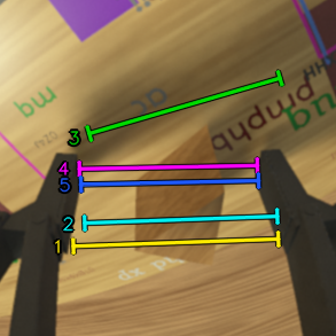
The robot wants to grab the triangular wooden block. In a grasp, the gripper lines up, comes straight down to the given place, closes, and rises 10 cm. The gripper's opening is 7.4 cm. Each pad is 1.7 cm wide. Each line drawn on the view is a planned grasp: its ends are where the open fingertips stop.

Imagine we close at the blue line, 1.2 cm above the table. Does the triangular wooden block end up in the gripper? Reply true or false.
true
